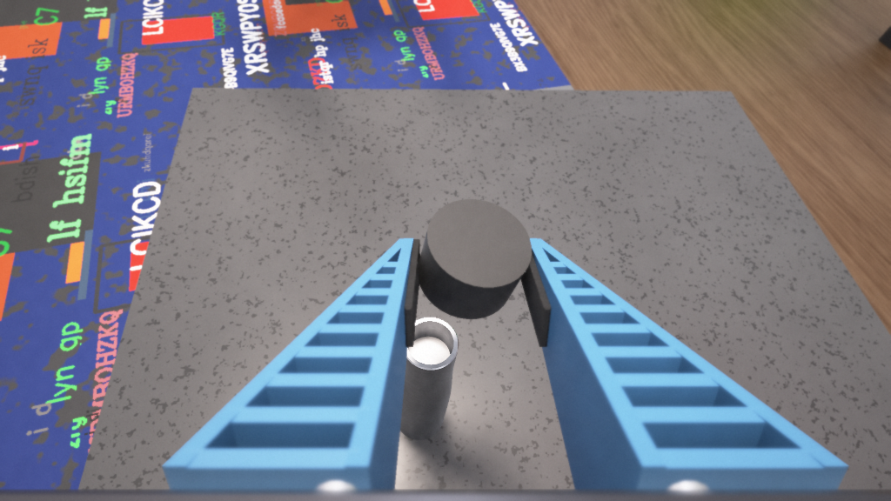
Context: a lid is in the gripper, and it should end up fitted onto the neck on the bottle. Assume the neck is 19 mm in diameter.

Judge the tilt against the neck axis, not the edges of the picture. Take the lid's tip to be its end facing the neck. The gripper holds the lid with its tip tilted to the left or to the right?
The tip is tilted to the left.
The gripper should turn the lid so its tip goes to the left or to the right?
So the tip goes to the right.
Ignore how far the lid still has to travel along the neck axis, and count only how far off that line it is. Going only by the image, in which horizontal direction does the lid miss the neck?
Rightward
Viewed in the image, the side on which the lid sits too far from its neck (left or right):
Right
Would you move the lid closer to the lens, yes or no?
Yes
